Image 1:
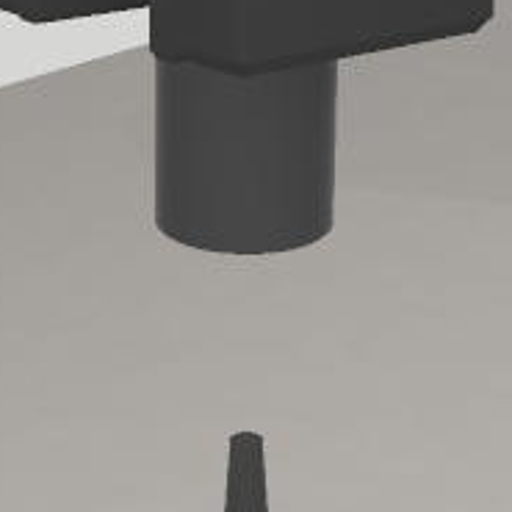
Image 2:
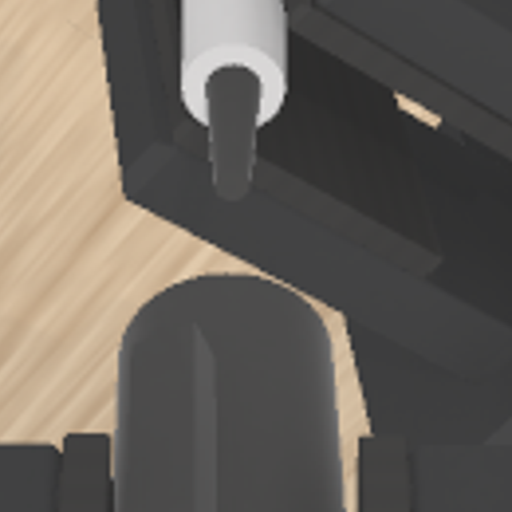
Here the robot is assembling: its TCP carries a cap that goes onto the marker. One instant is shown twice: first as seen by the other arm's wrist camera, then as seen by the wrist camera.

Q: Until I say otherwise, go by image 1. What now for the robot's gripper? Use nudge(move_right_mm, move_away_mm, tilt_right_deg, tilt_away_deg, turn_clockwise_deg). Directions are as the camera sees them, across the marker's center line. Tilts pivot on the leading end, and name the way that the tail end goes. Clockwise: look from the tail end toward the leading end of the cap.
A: nudge(0.2, -0.1, -1, 1, 0)
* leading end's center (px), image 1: [243, 224]
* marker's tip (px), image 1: [246, 439]
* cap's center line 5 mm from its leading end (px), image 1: [245, 149]
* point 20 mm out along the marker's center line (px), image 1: [246, 145]
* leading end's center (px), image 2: [225, 357]
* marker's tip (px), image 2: [232, 185]
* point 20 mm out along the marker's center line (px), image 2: [228, 427]
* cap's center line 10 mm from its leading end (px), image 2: [228, 495]
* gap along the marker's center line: 15 mm
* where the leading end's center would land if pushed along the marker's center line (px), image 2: [228, 185]
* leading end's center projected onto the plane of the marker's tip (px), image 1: [243, 438]
